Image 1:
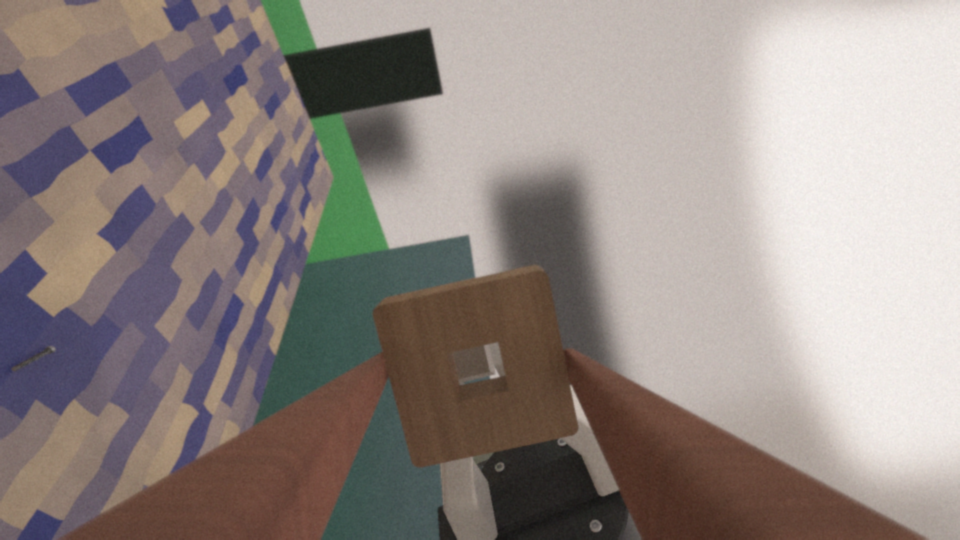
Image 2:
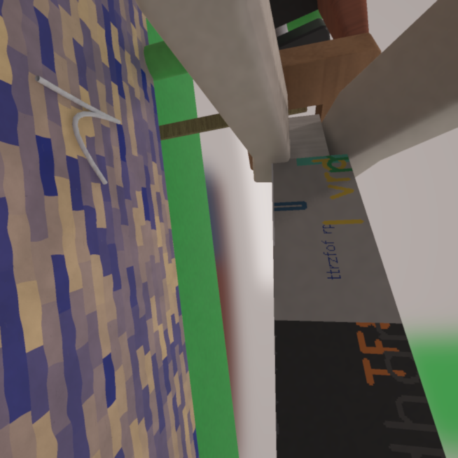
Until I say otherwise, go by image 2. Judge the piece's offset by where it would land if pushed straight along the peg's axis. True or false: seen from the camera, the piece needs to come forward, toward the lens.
True
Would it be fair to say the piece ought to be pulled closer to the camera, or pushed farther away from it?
pulled
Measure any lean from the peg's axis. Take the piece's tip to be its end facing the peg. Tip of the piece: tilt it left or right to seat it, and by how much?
Left by 2°
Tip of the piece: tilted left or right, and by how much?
Right by 2°
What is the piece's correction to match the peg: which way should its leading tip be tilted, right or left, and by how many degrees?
Left, 2 degrees
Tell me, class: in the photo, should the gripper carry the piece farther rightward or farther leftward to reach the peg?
It should carry it farther leftward.
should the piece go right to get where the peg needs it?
no
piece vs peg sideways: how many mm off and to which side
1.9 mm, right
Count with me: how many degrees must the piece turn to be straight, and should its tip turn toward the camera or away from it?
9 degrees, toward the camera.
